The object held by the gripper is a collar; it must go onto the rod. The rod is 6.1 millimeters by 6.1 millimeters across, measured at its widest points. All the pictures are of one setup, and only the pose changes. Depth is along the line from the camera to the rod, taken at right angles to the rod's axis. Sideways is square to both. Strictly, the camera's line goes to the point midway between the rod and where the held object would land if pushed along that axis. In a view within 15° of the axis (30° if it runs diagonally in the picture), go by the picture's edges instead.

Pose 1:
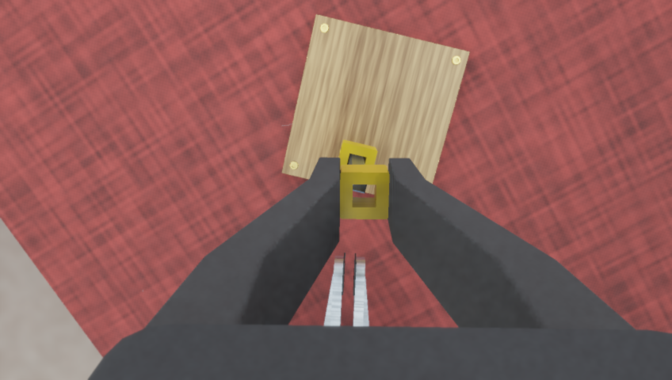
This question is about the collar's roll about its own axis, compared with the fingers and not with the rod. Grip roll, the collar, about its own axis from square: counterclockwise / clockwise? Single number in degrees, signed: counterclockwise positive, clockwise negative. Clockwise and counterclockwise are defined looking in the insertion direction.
0
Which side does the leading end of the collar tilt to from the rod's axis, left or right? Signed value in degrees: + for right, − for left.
1
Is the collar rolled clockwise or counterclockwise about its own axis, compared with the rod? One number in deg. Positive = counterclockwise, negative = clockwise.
13
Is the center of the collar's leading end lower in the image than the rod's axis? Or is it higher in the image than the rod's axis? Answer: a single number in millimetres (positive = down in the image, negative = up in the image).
1
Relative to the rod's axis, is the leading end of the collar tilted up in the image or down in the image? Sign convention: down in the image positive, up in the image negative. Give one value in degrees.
-3

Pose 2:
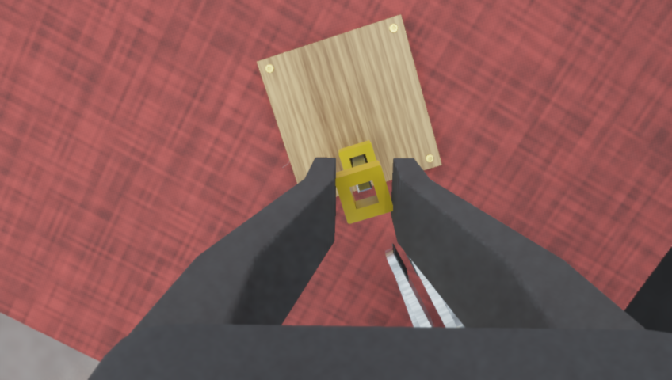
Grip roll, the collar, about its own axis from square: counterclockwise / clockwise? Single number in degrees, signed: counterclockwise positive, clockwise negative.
18
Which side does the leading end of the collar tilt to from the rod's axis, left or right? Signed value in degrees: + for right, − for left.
0
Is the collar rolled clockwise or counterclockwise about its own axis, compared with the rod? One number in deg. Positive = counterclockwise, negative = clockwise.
0
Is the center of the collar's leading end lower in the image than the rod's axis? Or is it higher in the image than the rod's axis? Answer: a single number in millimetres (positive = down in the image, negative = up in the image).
-1
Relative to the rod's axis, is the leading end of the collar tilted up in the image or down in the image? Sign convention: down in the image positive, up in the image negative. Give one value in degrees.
0

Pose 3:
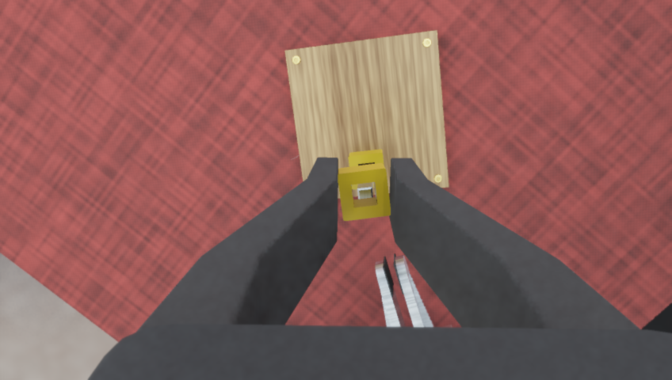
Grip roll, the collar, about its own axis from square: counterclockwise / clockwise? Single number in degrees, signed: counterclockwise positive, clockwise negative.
8
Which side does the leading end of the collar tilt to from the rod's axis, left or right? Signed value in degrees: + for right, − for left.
-3
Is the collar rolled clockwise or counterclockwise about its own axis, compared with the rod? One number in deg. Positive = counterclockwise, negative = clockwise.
1
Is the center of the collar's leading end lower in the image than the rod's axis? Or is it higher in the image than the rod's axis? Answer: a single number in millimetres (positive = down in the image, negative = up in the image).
-5
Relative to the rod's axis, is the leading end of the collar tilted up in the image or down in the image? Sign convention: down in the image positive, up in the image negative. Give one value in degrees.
1

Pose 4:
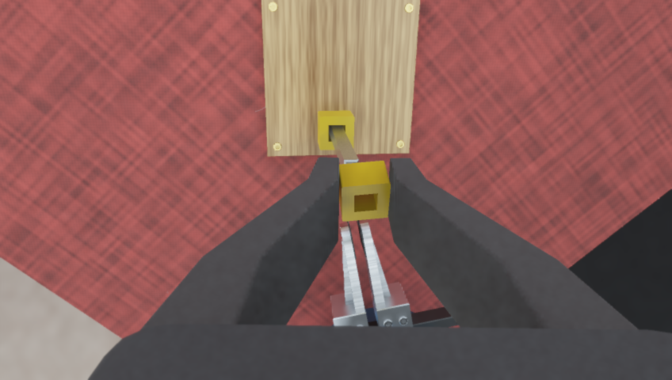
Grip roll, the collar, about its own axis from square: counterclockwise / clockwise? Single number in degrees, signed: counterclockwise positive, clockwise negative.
1
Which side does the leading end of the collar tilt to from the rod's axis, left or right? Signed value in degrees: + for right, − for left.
8
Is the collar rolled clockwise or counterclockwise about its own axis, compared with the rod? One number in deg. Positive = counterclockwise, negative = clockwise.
4
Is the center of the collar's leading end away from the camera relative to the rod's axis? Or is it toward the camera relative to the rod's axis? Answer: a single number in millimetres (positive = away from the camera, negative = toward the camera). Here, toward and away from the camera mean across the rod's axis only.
1
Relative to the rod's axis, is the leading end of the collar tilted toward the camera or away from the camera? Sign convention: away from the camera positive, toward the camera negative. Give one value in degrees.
-19

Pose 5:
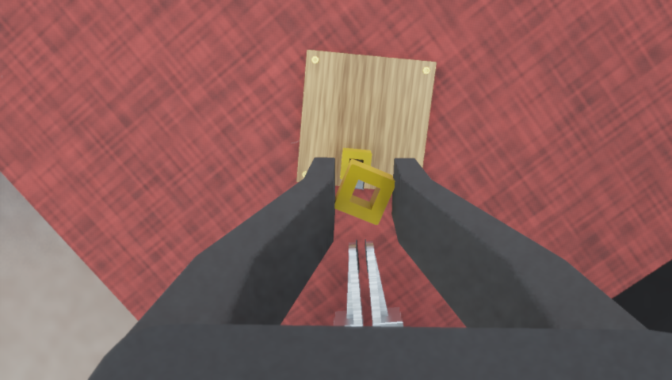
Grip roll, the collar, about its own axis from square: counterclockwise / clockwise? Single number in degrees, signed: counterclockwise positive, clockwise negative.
-22
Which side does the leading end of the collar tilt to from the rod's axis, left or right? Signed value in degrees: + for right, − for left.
0
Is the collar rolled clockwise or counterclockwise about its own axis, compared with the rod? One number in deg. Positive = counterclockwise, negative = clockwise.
-17
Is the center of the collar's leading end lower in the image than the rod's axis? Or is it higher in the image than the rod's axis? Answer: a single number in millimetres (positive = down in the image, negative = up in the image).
-9
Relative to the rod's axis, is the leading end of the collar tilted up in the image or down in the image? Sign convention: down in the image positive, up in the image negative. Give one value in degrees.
0

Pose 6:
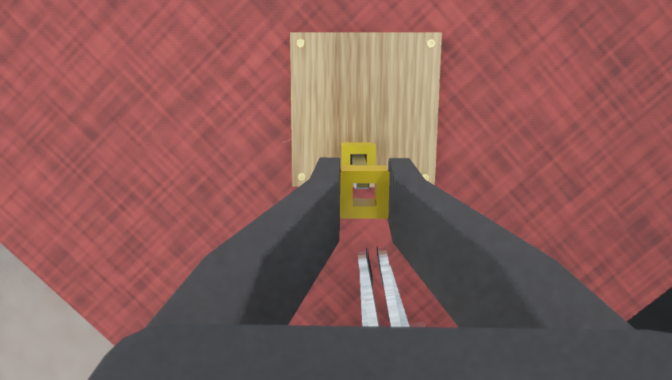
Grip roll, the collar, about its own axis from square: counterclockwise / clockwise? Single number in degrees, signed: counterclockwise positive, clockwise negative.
0
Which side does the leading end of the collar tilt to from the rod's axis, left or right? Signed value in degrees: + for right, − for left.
0
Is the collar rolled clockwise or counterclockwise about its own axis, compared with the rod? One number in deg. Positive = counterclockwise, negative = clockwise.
0
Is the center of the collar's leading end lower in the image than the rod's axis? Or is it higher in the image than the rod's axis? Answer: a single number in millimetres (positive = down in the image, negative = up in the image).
0
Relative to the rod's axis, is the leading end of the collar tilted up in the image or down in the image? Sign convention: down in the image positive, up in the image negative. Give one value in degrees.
0

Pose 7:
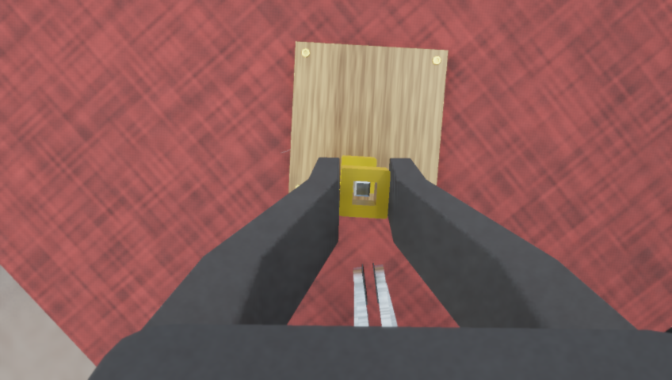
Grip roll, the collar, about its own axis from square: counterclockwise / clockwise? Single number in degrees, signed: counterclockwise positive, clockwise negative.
-3
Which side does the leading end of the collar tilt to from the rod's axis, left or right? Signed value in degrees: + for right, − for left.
0
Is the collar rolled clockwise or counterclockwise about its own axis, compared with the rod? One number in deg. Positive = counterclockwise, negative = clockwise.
0
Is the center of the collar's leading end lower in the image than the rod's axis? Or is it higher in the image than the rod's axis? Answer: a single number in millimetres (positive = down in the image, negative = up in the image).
-1
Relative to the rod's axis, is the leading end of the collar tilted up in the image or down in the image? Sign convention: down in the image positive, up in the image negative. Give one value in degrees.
0

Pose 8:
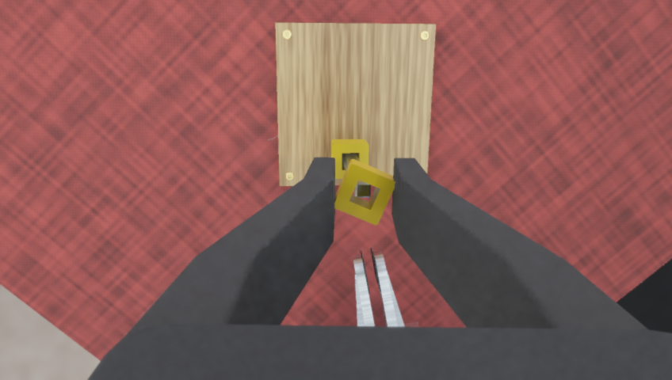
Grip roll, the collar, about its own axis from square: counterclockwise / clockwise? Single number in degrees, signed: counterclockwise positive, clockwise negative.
-23
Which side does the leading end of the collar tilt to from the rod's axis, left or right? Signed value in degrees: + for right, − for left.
3
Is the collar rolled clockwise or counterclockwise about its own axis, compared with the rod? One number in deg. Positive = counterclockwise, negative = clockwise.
-23
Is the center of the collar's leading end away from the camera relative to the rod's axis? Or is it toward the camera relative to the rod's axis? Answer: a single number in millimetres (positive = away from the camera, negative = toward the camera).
-1
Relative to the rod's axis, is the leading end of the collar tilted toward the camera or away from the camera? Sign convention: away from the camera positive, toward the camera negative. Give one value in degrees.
5
